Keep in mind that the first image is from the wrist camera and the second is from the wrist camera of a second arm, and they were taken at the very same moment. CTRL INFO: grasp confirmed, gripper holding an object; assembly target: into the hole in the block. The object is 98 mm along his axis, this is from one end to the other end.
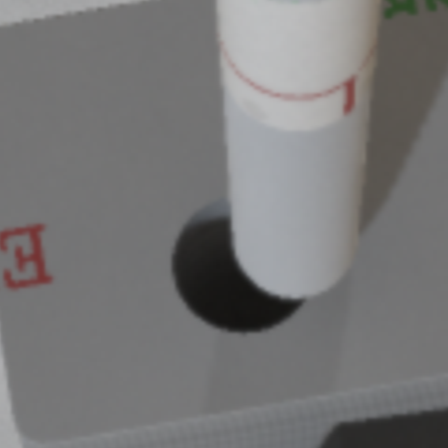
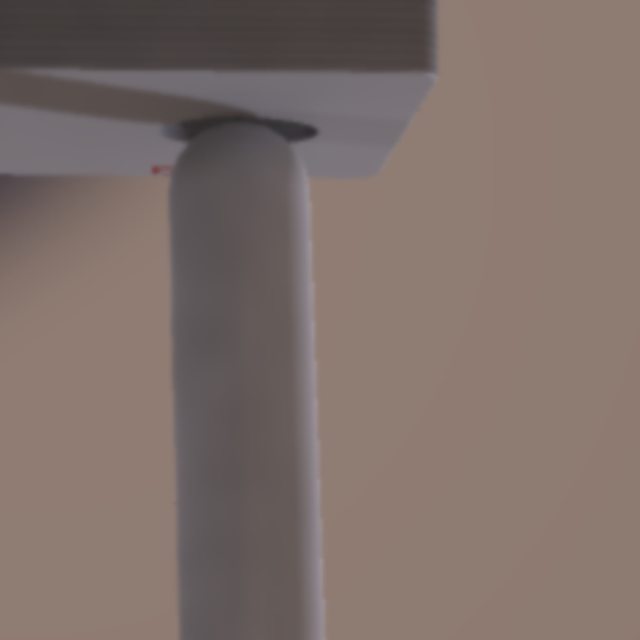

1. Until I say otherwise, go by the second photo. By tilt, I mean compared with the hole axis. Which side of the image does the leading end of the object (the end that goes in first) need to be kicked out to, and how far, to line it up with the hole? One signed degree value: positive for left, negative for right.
-2°

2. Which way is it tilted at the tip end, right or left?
left

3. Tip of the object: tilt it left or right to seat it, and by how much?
Right by 2°

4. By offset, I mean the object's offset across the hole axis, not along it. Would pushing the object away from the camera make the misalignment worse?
No

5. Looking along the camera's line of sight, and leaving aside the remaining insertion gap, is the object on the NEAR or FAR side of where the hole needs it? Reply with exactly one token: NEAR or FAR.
NEAR
